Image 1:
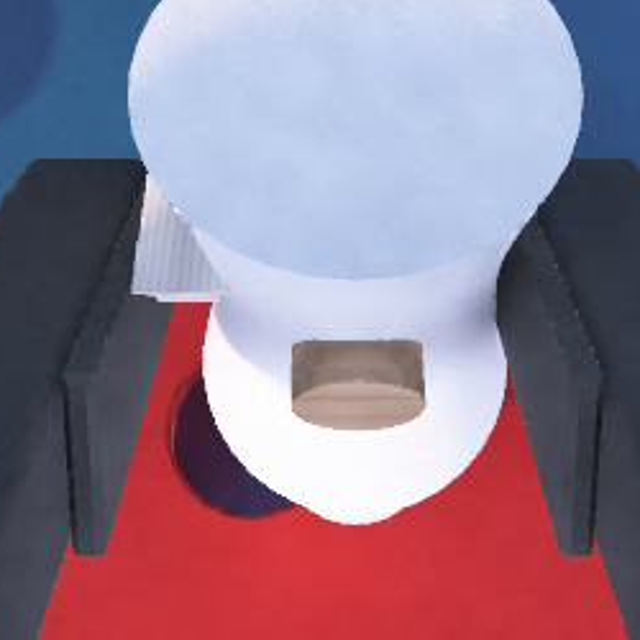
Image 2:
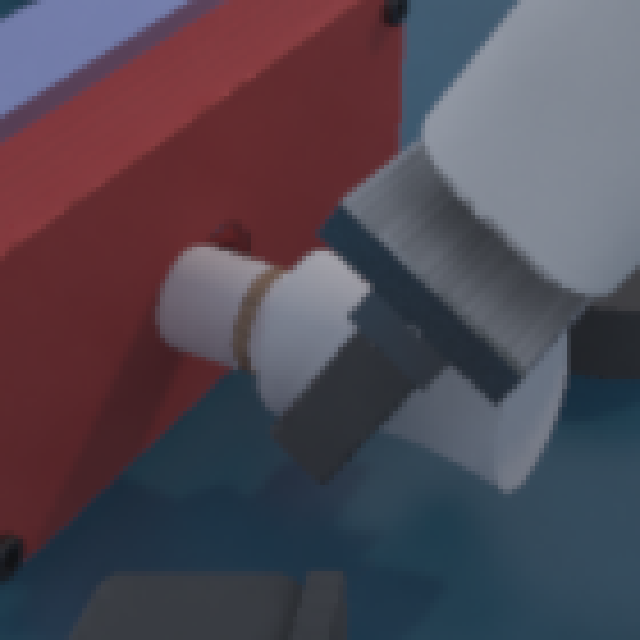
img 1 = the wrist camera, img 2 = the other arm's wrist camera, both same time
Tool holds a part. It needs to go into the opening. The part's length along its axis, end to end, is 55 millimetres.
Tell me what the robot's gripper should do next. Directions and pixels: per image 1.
Swing the part's back end 2° farther from the camera, pivoting on its tip. Shift the part 9.0 mm left and 2.4 mm farther from the camera. Then guide it straight in.
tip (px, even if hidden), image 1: (354,433)
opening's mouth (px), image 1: (256,419)
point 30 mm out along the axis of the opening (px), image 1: (231,253)
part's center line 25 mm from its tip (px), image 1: (354,314)
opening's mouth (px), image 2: (220,274)
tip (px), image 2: (188,295)
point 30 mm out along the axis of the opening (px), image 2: (396,337)
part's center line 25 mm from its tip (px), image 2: (338,343)
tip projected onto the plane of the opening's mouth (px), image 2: (184,294)
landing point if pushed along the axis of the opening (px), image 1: (354,436)
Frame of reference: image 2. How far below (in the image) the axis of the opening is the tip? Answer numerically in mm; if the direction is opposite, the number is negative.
+4.5
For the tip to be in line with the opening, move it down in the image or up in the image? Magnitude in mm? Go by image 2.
4.5 mm up
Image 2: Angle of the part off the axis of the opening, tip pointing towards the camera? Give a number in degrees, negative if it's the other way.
-1
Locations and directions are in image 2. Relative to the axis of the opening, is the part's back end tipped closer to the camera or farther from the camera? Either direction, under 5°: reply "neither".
neither
